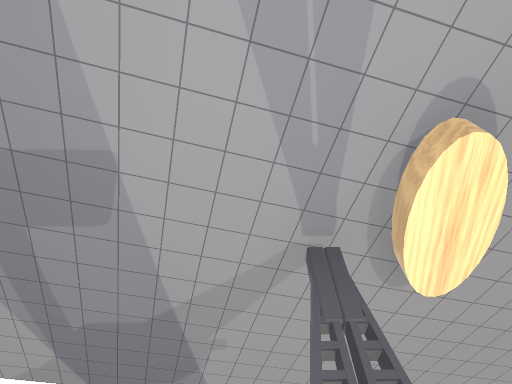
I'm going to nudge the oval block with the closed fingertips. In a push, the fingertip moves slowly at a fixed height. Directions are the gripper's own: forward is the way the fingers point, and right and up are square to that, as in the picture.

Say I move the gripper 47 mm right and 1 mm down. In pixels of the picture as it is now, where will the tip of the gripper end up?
[422, 254]

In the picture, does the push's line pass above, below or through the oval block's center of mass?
Below it

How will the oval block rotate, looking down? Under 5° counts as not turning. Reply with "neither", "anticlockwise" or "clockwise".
anticlockwise
